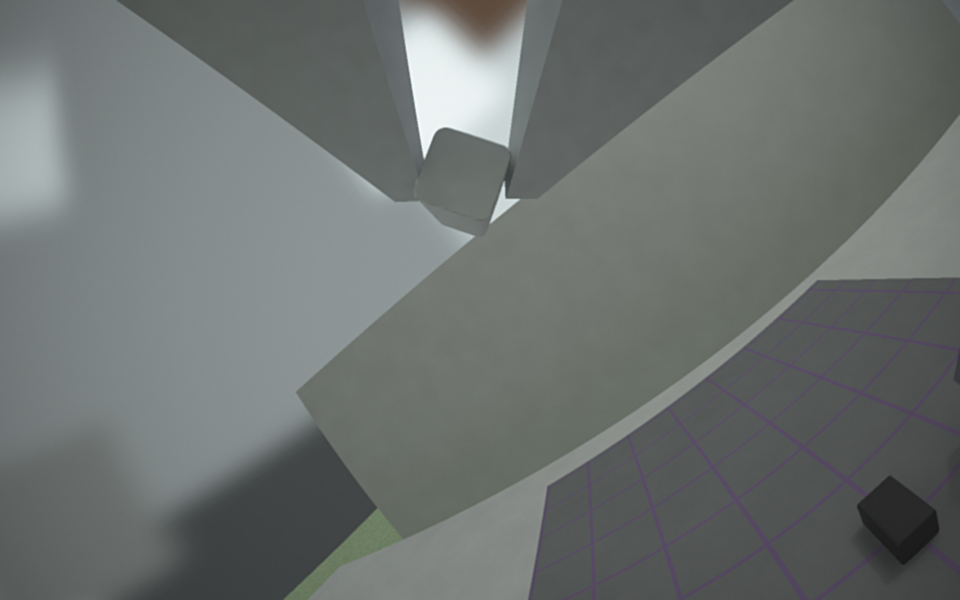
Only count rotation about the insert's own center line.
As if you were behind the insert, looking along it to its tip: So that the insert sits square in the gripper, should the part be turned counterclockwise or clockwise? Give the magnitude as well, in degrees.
Counterclockwise, 21°

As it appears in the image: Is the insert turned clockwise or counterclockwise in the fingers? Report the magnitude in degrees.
Clockwise, 21°
